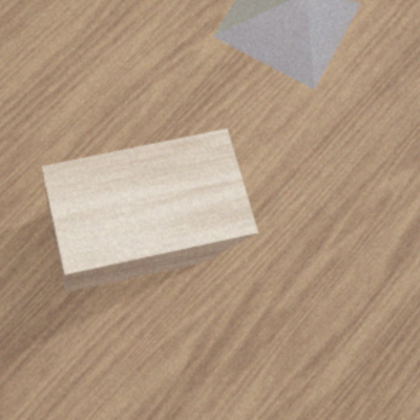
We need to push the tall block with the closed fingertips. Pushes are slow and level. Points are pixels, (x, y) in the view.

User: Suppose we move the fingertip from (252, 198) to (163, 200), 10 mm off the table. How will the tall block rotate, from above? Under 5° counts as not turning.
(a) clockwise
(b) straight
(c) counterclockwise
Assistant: c
